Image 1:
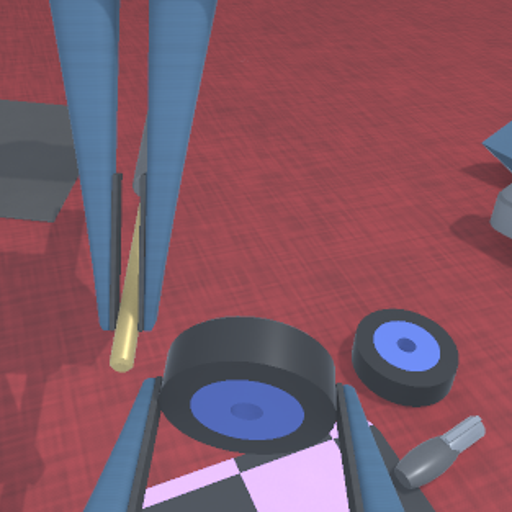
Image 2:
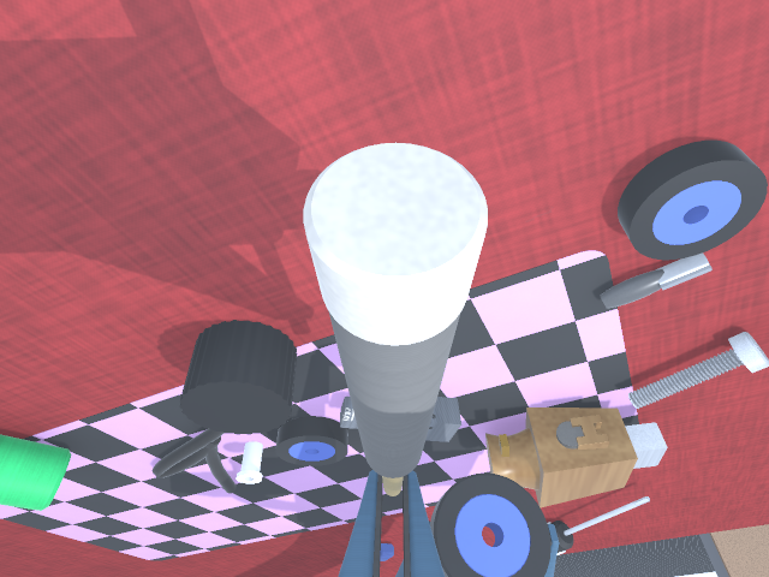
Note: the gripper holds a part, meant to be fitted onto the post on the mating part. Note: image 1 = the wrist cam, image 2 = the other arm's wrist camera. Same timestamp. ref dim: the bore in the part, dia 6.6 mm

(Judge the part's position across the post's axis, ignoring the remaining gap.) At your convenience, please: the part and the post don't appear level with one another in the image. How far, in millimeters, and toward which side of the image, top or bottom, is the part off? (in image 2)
Toward the bottom, 12.7 mm

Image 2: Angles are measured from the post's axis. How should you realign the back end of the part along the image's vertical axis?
Tilt it up

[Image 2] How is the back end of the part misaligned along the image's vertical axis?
Tilted down

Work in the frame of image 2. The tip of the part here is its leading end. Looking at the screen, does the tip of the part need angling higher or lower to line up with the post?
Lower

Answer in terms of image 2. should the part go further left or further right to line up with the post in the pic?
further left

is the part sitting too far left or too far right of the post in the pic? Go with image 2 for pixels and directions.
too far right

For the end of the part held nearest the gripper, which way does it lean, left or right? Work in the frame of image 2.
left
